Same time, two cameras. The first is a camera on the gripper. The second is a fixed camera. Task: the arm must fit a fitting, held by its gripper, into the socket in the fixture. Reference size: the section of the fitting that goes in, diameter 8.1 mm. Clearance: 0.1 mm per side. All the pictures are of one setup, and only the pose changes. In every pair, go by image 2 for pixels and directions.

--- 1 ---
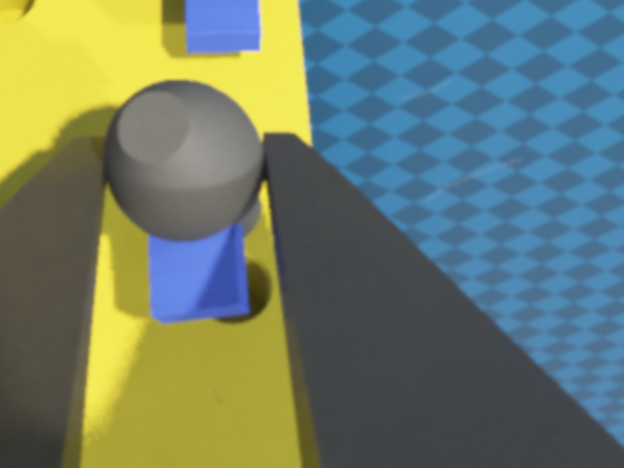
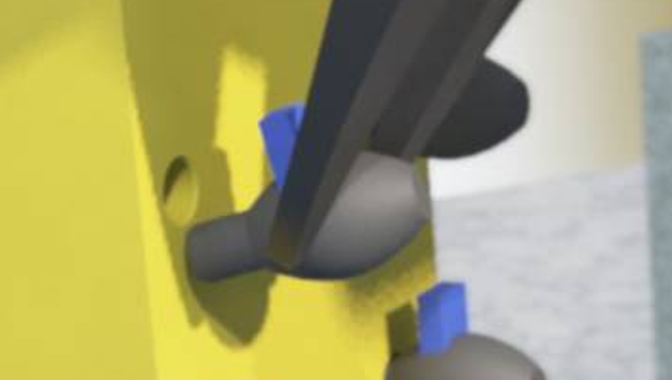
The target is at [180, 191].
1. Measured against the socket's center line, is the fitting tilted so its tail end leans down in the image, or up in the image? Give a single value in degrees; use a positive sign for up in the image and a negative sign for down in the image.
17
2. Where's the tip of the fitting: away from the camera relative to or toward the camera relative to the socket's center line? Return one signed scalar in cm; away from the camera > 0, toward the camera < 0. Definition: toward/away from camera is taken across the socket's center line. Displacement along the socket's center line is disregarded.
0.21
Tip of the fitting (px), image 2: [195, 256]
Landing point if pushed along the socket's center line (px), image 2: [186, 255]

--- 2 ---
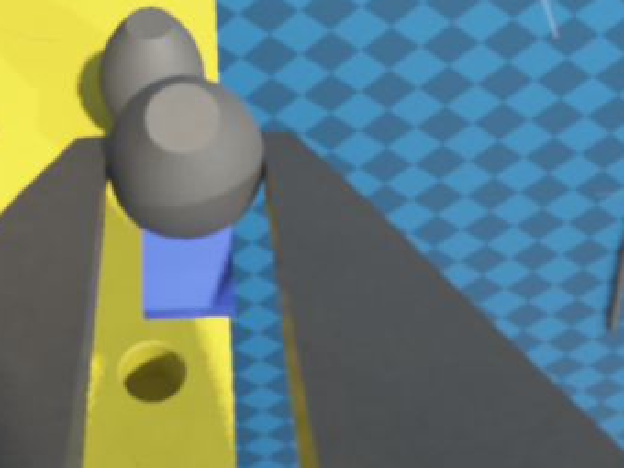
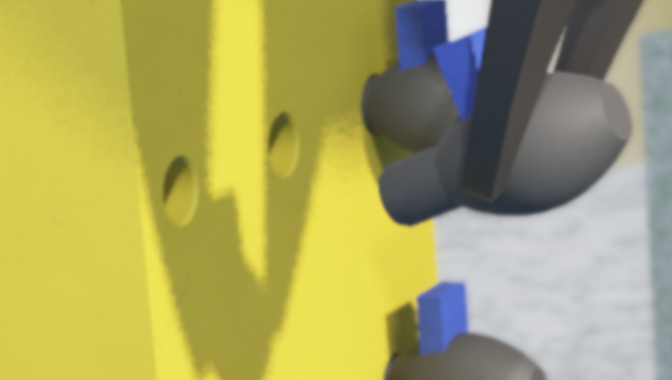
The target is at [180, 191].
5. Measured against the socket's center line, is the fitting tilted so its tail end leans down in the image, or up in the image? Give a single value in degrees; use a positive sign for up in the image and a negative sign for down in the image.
20
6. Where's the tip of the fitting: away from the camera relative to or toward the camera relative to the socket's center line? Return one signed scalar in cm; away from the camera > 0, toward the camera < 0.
-0.52
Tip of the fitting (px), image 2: [393, 198]
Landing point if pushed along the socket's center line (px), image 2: [160, 193]

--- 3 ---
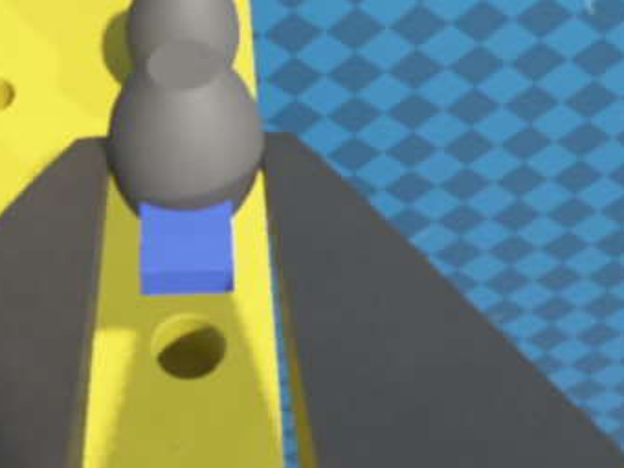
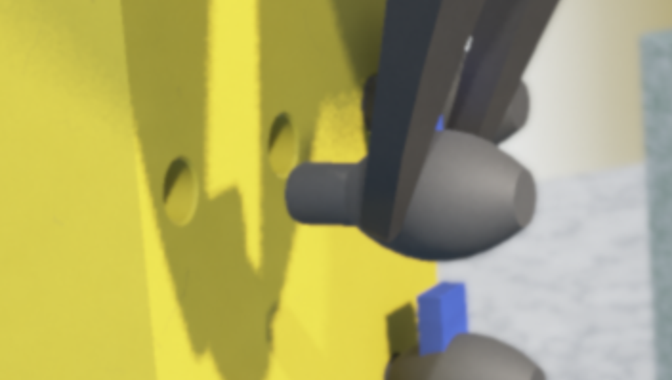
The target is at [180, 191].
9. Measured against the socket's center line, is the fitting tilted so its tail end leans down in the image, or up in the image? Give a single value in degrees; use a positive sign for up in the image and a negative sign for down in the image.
0
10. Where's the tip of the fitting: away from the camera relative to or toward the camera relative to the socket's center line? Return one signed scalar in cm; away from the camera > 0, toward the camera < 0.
0.00
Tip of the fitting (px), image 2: [297, 193]
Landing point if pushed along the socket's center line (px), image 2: [180, 191]

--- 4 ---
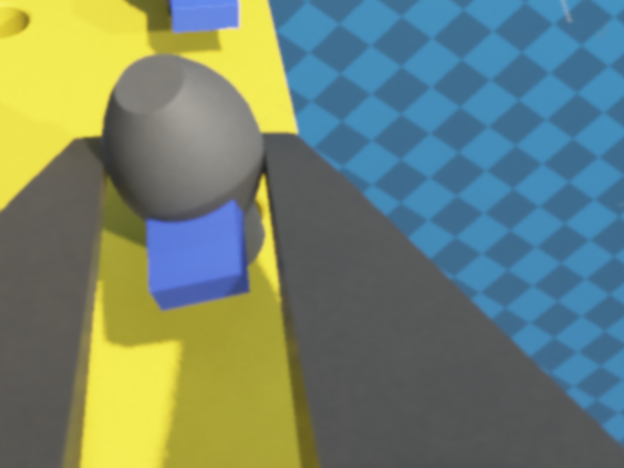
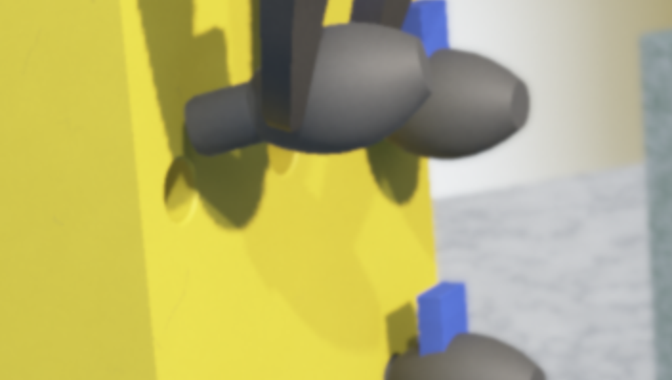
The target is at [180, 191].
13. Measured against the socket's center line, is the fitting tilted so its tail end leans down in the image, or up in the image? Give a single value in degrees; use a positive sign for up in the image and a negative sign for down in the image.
15
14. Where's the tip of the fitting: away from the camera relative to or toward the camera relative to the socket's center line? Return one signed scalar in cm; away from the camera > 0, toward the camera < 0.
-0.16
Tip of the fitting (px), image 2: [193, 128]
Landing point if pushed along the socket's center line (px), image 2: [175, 128]

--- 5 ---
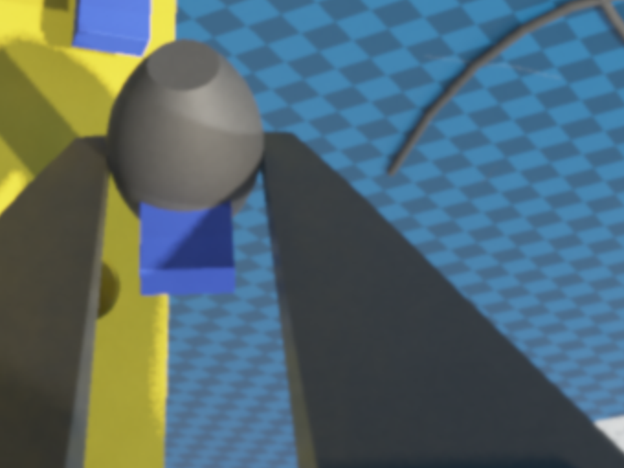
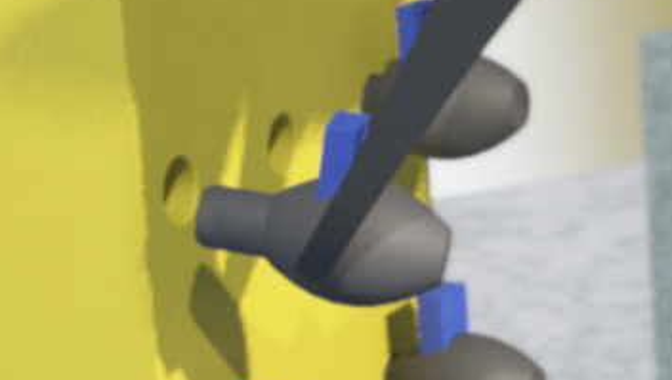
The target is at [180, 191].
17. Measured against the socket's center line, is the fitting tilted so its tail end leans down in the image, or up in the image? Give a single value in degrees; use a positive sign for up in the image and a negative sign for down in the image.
-8
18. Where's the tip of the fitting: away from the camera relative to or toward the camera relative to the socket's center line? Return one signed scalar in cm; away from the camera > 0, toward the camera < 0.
-0.98
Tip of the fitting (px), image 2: [201, 214]
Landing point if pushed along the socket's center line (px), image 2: [141, 212]

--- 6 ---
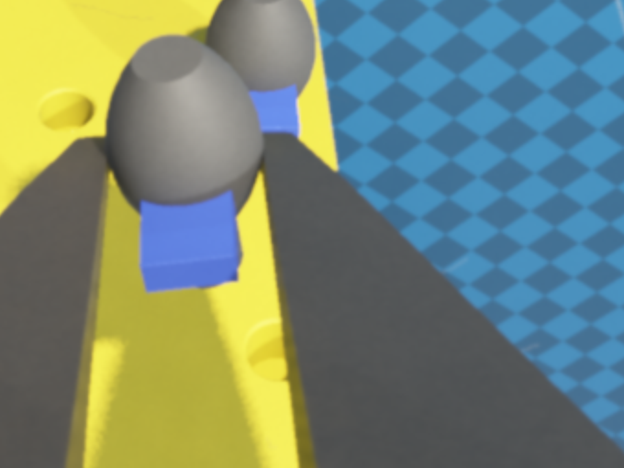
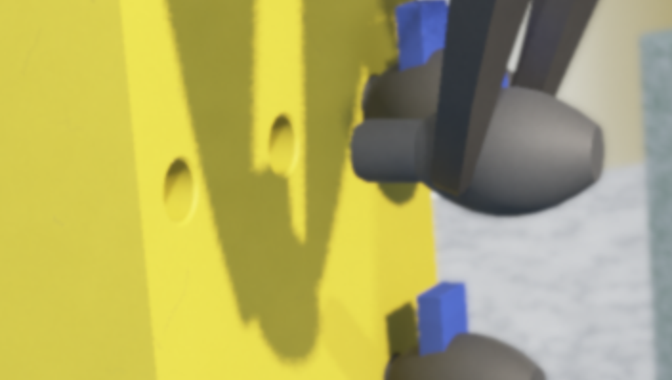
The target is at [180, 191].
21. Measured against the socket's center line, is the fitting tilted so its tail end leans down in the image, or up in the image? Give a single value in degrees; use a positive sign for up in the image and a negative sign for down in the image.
0
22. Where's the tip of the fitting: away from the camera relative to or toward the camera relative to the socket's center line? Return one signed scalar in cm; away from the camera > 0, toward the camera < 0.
0.77
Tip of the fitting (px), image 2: [358, 150]
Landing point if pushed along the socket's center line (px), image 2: [211, 149]
